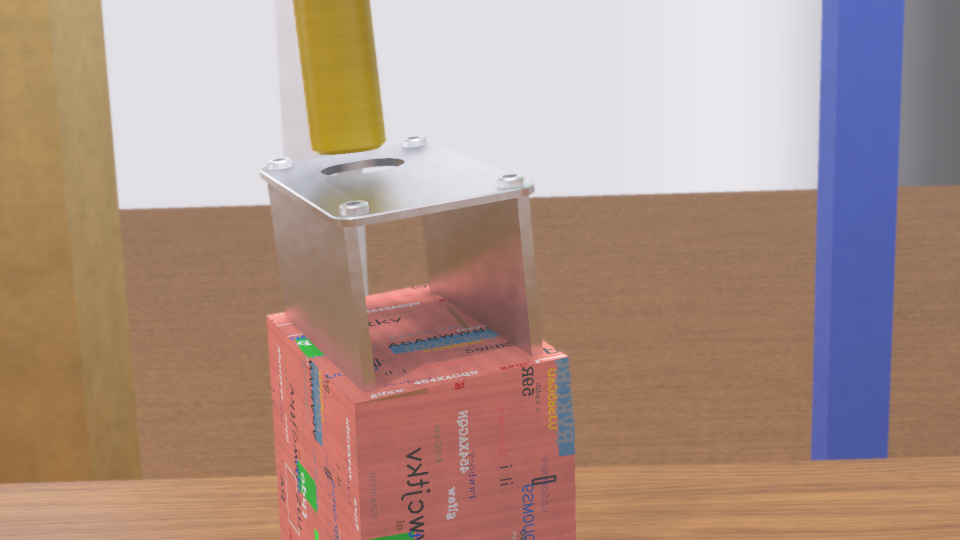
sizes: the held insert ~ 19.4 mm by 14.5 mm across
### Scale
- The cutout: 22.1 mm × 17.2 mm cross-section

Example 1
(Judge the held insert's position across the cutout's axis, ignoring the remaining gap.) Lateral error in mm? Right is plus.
-3.0 mm
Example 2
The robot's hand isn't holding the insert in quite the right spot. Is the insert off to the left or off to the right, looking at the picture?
It's off to the left.
